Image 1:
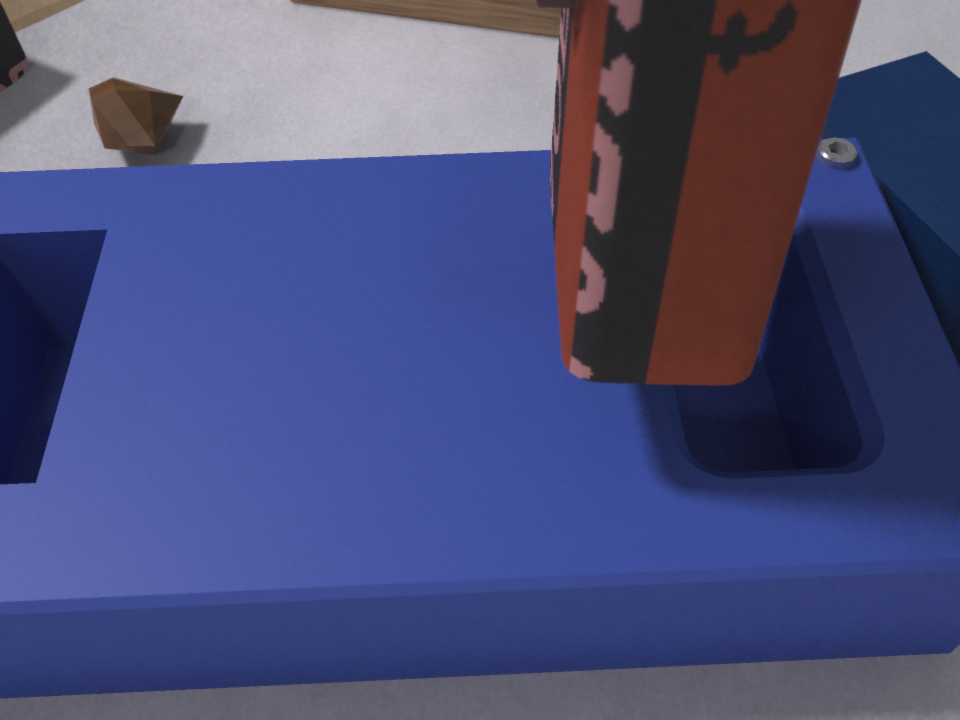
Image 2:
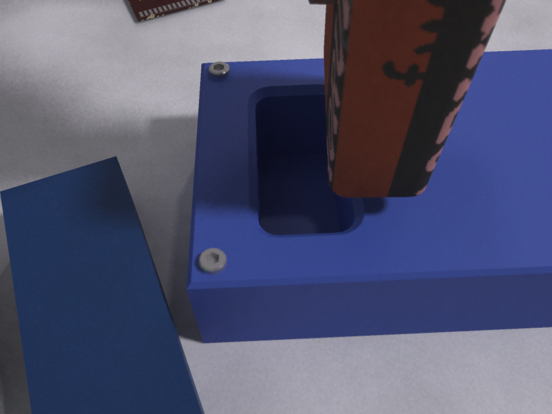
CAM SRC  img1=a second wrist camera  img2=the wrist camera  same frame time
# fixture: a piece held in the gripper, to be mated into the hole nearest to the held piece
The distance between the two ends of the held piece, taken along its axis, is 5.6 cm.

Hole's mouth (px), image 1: x=744, y=314
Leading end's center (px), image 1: x=639, y=256
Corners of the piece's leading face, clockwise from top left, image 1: x=548, y=159, x=696, y=162, x=760, y=386, x=563, y=382
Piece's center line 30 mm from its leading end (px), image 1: x=676, y=20
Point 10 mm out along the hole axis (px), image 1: x=761, y=263
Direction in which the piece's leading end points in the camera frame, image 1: [-0.01, 0.73, 0.68]
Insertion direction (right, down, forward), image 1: [0.02, 0.60, 0.80]
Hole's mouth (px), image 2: x=300, y=152
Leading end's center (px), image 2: x=371, y=110
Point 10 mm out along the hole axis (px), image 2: x=301, y=122
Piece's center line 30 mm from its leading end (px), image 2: x=391, y=6
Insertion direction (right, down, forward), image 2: [0.02, 0.60, 0.80]
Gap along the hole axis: 12.6 mm
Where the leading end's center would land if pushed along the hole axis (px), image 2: x=365, y=148
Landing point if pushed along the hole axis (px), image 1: x=627, y=321
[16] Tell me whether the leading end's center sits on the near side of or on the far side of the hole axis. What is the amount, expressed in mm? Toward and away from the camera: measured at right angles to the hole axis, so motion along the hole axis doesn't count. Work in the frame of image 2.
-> Far side, 3.2 mm
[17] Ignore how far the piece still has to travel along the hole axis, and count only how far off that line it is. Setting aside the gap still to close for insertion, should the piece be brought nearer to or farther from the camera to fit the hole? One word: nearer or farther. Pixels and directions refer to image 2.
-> nearer
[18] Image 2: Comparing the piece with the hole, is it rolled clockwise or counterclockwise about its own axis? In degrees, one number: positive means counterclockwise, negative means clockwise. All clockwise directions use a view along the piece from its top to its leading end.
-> -4
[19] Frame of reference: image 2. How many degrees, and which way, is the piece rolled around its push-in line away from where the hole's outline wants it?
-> 4° clockwise.
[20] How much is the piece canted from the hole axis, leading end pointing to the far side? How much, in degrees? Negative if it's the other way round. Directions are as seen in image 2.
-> 10
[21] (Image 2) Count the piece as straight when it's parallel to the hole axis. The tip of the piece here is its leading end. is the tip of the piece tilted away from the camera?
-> yes
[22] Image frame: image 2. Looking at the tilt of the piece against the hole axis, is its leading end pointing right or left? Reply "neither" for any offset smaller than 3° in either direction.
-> neither
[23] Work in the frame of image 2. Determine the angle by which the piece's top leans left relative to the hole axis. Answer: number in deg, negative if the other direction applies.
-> 0
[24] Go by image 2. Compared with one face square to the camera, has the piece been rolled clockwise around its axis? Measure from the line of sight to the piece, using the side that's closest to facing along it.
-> No
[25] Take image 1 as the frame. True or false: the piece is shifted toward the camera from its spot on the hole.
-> True
